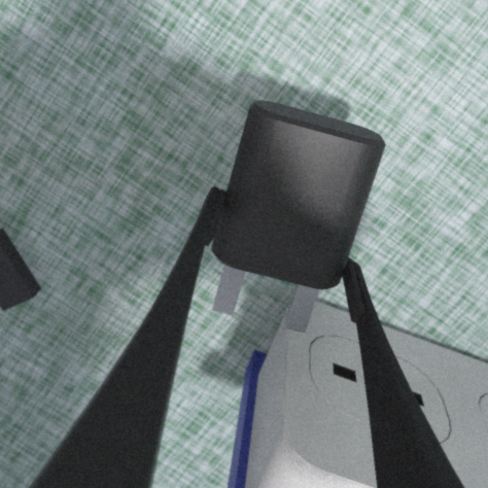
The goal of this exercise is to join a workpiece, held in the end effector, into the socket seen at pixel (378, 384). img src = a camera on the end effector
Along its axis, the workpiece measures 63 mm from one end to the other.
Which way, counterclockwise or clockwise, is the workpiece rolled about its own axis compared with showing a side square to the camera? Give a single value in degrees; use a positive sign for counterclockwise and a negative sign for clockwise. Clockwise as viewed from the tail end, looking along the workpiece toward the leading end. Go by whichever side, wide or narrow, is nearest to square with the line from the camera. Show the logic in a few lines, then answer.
Across its leading end, its midline runs from x=212, y=307 to x=304, y=330
Square to the camera, that would run from x=213, y=304 to x=304, y=333
So it's rolled about 8° counterclockwise
Answer: 8

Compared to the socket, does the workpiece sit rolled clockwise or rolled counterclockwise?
Counterclockwise

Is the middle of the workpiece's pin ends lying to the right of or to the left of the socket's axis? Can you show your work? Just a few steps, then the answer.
Leading end at x=258, y=319, socket at x=378, y=384
Gap along the axis ≈ 7.5 mm
Pushed straight in, it lands at x=250, y=339
Its miss has a component of 135.5 px left
Scale that way ≈ 3.41 px/mm
Offset = 135.5 / 3.41 = 39.7 mm
Answer: Left

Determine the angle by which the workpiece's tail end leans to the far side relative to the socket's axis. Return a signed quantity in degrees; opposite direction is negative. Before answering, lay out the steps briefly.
Leading end at x=258, y=319
50 mm back along its center line: x=306, y=163
If it were straight, that would be at x=321, y=170
The difference has a component of 0.2 px to the far side
At about 1.16 px/mm, that's 0.2 / 1.16 = 0.2 mm
Its tail end leans asin(0.2 / 50) = 0° that way
Answer: 0

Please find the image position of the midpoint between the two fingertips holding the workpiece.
x=284, y=229

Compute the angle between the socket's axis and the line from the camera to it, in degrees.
57°

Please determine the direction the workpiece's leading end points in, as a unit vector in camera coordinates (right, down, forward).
[-0.27, 0.94, 0.21]

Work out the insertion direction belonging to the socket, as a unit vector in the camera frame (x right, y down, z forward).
[-0.36, 0.90, 0.24]

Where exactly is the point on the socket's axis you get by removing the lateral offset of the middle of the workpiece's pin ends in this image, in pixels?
x=387, y=364
